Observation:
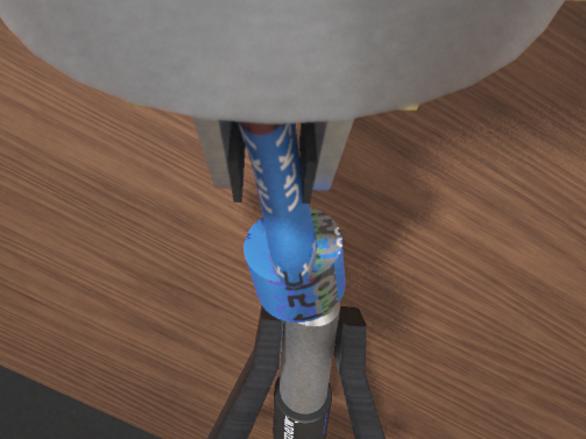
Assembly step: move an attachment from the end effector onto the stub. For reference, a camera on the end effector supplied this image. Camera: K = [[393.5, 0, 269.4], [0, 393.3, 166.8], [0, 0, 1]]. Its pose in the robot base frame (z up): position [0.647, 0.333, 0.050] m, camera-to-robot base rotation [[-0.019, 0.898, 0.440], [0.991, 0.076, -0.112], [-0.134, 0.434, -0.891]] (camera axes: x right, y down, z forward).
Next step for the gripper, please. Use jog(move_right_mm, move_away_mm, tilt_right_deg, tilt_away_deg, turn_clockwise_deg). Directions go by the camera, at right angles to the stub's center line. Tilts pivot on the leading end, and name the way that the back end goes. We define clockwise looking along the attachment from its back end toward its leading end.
jog(4.9, 3.1, 9, 8, 0)
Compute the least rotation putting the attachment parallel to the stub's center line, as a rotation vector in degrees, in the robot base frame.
[-1, -8, -9]
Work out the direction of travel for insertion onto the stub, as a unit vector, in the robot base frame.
[1.00, 0.00, -0.09]
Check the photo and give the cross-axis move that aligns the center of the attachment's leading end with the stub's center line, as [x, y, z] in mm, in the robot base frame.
[-0.3, 4.9, -3.1]
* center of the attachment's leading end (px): (300, 281)
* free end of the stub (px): (311, 298)
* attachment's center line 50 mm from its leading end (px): (280, 180)
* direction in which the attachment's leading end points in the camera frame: [0.17, 0.78, 0.61]
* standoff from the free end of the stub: 11.9 mm
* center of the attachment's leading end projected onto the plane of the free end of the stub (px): (298, 303)
